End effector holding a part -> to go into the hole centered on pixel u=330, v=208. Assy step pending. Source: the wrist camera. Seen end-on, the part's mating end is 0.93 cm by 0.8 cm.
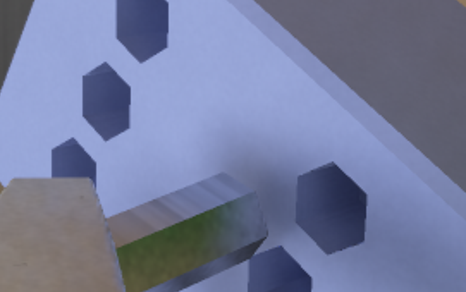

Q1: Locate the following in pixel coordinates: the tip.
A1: [240, 213]
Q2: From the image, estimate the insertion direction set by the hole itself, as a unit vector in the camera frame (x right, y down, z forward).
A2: [0.72, -0.17, 0.67]
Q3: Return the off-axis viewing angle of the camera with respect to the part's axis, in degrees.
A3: 55°
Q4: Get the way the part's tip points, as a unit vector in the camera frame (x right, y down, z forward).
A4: [0.80, -0.29, 0.52]
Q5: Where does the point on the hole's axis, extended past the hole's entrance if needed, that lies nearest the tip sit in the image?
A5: [304, 217]
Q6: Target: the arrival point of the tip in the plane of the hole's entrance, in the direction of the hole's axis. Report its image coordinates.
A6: [266, 205]
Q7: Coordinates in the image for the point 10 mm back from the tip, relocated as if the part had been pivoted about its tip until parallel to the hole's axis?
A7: [171, 235]
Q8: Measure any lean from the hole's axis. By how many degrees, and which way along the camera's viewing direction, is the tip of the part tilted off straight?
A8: 11° toward the camera
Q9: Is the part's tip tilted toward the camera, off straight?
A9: Yes.
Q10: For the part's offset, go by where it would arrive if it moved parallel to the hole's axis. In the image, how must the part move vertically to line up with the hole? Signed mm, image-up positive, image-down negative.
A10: -2 mm
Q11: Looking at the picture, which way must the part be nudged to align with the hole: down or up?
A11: Down
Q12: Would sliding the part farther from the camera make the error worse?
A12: Yes
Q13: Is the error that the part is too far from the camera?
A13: Yes
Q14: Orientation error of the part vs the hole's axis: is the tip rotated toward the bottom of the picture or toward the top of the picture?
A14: Up
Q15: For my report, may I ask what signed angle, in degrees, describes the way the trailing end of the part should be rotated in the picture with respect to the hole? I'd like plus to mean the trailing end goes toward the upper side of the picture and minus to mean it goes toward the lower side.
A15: +4°
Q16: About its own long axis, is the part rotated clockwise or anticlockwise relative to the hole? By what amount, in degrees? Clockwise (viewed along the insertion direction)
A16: Anticlockwise, 19°
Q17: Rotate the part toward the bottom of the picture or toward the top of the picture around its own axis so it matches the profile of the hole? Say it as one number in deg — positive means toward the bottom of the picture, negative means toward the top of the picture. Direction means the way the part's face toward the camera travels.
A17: +19
